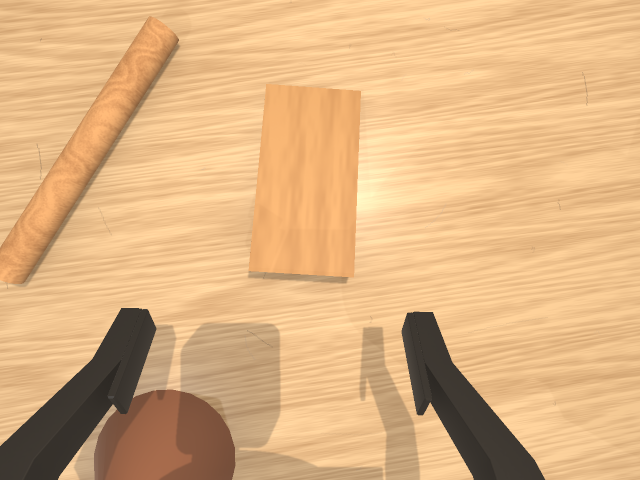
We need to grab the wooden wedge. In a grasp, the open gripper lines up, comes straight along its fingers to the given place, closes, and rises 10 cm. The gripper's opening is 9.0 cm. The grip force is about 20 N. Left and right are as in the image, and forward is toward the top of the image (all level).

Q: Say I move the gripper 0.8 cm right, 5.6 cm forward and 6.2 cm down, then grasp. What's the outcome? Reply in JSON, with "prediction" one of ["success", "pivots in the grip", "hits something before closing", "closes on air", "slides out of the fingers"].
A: {"prediction": "success"}

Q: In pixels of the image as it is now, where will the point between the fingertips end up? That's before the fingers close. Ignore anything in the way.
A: (304, 190)
